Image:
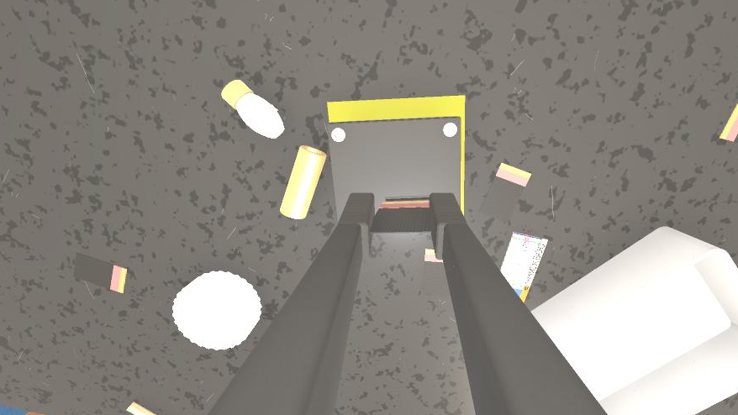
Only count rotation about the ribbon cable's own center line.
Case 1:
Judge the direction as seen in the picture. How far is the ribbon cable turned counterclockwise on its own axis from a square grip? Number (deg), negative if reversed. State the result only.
3

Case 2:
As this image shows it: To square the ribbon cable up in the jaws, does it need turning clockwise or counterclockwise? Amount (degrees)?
clockwise, 3 deg
